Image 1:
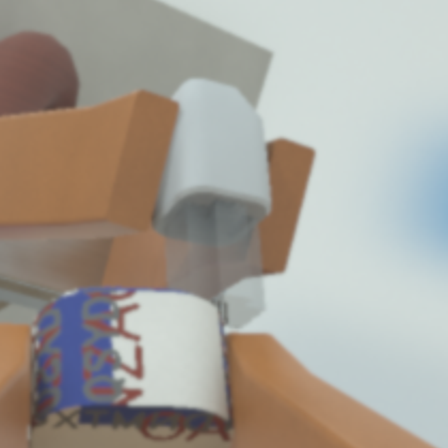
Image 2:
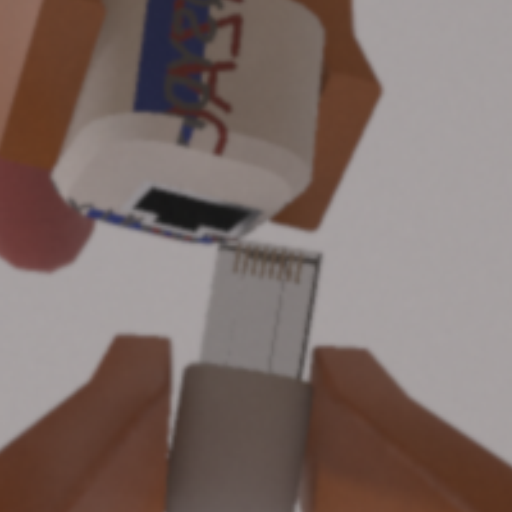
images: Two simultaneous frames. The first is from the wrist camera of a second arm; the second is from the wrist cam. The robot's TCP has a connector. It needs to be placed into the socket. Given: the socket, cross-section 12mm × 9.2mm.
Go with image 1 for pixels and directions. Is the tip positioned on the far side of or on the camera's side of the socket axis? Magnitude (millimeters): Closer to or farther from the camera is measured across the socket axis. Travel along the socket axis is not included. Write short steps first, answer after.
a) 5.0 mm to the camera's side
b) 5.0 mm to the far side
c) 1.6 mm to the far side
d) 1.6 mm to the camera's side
Image 1: tip at (216, 314), socket at (145, 327)
Image 2: tip at (269, 250), socket at (191, 210)
Let g be the gap along the axis, d the offset away from image 1's camera, and s the offset to the right in image 1
s ≈ 9.9 mm
In image 1 it looks 1.3 mm out along the axis: 0.83 g - 0.55 d + 0.02 s = 1.3
In image 2 it looks 9.4 mm across the axis (right is positive): 0.5 d + 0.87 s = 9.4
Solving: g = 2.4 mm, d = 1.6 mm
=> c
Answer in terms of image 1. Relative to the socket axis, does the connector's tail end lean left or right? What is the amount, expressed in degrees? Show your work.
Tip at (216, 314)
30 mm back along its center line: (204, 133)
If it were straight, that would be at (201, 152)
The difference has a component of 3.9 px right
At about 6.69 px/mm, that's 3.9 / 6.69 = 0.6 mm
Its tail end leans asin(0.6 / 30) = 1° that way, so its tip points left
=> 1° right
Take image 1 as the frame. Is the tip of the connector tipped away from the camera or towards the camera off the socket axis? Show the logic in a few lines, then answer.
Tip at (216, 314)
30 mm back along its center line: (204, 133)
If it were straight, that would be at (201, 152)
The difference has a component of 20.3 px towards the camera
At about 4.61 px/mm, that's 20.3 / 4.61 = 4.4 mm
Its tail end leans asin(4.4 / 30) = 8° that way, so its tip points away from the camera
=> Away
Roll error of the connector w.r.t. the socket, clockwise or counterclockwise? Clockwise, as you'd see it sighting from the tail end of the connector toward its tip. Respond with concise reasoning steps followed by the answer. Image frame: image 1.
Across its tip, its midline runs from (179, 307) to (253, 320)
Matched to the socket, that would run from (175, 313) to (258, 314)
So it's rolled about 19° counterclockwise
=> Counterclockwise
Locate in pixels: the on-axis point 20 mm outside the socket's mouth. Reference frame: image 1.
(139, 214)
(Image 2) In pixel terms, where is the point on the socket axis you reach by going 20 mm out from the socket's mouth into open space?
(171, 380)
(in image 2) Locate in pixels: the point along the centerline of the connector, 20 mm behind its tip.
(240, 421)
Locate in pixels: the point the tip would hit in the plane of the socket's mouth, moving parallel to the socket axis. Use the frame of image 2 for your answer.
(270, 232)
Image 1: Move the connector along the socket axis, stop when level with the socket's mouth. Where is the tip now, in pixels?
(218, 328)
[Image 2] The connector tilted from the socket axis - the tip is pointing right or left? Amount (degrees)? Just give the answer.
3° right
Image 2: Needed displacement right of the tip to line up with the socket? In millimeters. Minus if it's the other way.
-9.2
